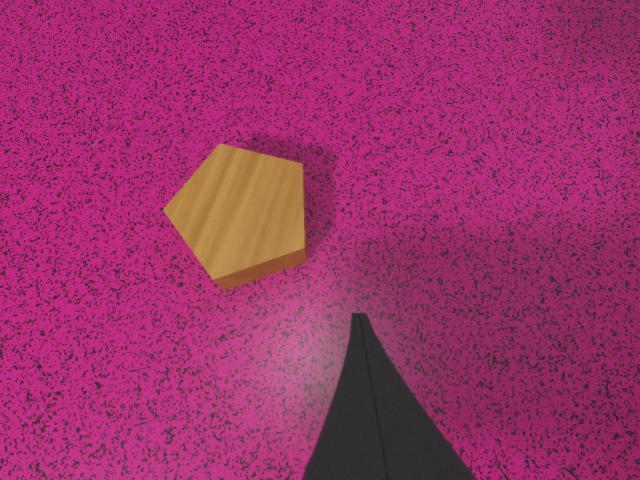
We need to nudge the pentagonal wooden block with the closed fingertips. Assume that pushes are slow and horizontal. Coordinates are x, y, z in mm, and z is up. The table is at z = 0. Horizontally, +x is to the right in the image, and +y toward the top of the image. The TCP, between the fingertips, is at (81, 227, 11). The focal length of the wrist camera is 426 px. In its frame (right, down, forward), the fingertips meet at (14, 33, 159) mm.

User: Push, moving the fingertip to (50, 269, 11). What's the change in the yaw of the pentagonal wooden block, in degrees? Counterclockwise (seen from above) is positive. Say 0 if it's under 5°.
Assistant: 16
